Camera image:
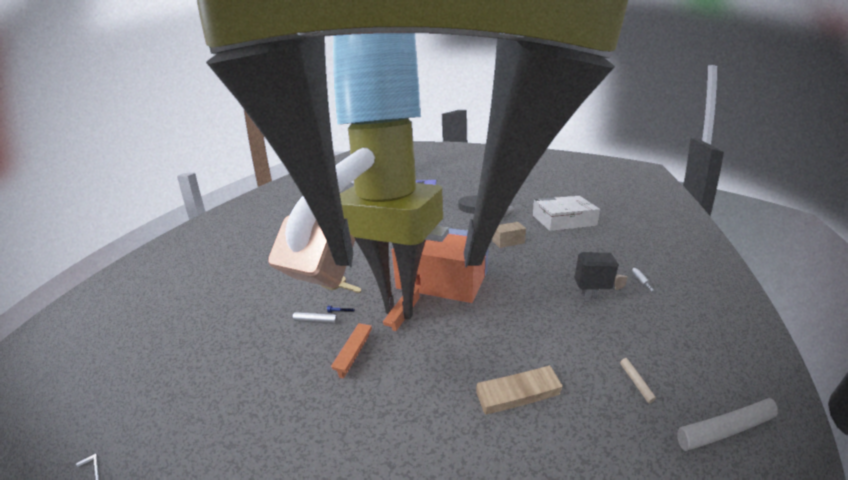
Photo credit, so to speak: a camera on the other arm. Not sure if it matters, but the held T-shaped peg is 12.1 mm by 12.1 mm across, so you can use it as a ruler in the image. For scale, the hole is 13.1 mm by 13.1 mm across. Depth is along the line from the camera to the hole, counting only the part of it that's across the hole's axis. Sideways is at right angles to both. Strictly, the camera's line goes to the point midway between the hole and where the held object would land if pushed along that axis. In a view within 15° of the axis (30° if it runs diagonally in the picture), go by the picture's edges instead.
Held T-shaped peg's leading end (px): (413, 291)
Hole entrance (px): (414, 279)
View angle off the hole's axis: 41°
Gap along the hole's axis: 8 mm
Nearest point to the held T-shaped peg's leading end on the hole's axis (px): (411, 283)
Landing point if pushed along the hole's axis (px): (416, 287)
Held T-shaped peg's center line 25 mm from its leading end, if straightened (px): (402, 305)
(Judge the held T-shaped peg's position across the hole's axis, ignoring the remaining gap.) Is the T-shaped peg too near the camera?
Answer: No
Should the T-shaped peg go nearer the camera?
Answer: Yes
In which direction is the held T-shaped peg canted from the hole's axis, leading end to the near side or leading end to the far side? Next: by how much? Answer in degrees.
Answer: Near side, 1°
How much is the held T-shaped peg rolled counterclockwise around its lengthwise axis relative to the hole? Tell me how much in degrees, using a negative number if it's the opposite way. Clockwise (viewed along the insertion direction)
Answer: 0
